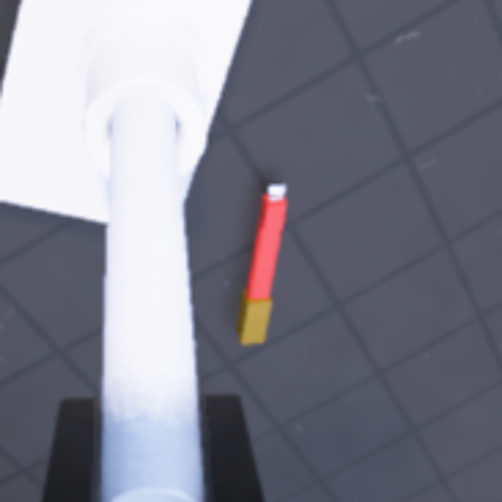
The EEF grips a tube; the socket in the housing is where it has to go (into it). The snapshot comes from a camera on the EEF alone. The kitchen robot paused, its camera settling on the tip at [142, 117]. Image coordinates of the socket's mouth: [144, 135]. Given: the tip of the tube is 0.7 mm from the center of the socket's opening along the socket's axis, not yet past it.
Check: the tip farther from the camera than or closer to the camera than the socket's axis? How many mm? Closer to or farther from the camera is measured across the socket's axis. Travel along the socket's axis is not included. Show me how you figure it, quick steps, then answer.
Tip at [142, 117], socket at [144, 135]
Gap along the axis ≈ 0.7 mm
Pushed straight in, it lands at [142, 116]
Its miss has a component of 19.5 px closer to the camera
Scale that way ≈ 4.28 px/mm
Offset = 19.5 / 4.28 = 4.6 mm
So: 4.6 mm closer

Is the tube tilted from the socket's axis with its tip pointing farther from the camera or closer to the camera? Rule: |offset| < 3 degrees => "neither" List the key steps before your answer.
Tip at [142, 117]
50 mm back along its center line: [146, 264]
If it were straight, that would be at [146, 264]
The difference has a component of 0.0 px farther from the camera
At about 4.97 px/mm, that's 0.0 / 4.97 = 0.0 mm
Its rear end leans asin(0.0 / 50) = 0° that way
So: neither

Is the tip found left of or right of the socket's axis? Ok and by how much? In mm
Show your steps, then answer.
Tip at [142, 117], socket at [144, 135]
Gap along the axis ≈ 0.7 mm
Pushed straight in, it lands at [142, 116]
Its miss has a component of 0.9 px left
Scale that way ≈ 4.89 px/mm
Offset = 0.9 / 4.89 = 0.2 mm
So: 0.2 mm left

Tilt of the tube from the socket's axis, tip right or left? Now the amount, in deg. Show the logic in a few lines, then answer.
Tip at [142, 117]
50 mm back along its center line: [146, 264]
If it were straight, that would be at [146, 264]
The difference has a component of 0.0 px left
At about 6.18 px/mm, that's 0.0 / 6.18 = 0.0 mm
Its rear end leans asin(0.0 / 50) = 0° that way
So: 0 degrees

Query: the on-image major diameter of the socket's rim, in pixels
72

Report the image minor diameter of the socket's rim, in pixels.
63

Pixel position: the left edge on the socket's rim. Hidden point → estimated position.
[108, 136]

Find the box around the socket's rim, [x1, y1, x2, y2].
[108, 103, 180, 166]

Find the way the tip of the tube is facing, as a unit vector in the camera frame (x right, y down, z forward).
[-0.01, -0.52, 0.86]

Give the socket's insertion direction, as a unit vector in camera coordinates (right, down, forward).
[-0.01, -0.52, 0.86]

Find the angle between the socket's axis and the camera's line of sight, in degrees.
29
